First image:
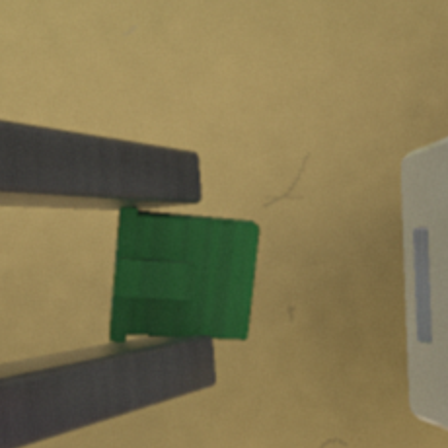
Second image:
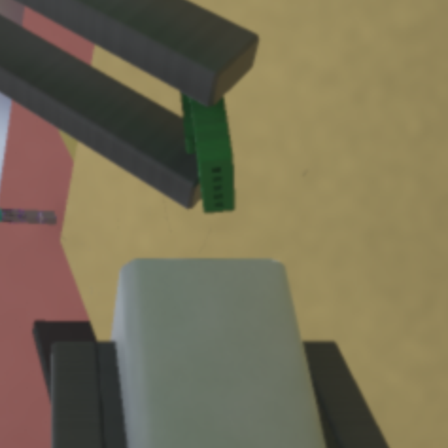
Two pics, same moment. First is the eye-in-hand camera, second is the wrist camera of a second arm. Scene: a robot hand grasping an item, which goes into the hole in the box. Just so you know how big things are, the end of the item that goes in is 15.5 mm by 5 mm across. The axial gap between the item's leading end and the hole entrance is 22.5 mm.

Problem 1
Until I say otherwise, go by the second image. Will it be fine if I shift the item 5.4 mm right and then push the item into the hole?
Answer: No. That move goes the wrong way. Swing the item's rear end 6 deg to the far side, pivoting on its leading end. Twist it 12 deg counterclockwise, as seen from its rear end. Move the item 5.4 mm left. Then guide it straight in.
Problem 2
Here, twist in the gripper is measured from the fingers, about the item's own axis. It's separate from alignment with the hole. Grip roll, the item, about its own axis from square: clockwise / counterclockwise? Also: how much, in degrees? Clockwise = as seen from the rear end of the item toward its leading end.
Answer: Clockwise, 12 deg
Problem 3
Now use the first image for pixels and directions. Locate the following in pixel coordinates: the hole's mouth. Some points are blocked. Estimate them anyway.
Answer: (422,285)
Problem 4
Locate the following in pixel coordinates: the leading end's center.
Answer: (251,280)
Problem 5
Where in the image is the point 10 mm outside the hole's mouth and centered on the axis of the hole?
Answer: (352,288)
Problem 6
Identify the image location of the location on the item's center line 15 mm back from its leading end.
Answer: (133,272)
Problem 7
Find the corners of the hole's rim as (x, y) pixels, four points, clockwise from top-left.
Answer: (412,228), (427,226), (432,344), (417,341)
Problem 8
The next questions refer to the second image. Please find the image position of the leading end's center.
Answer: (217,187)
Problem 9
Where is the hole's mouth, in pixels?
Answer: (199,332)
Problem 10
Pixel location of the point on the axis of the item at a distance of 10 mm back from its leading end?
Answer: (210,132)
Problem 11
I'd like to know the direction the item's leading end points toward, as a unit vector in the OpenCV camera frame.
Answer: [0.02, 0.82, -0.57]
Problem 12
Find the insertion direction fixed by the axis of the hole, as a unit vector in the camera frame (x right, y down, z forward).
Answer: [0.02, 0.76, -0.65]
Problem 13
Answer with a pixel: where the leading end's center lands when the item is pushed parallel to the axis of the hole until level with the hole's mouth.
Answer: (241,326)
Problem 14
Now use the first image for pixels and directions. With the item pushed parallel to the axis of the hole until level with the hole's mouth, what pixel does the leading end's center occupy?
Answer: (407,274)
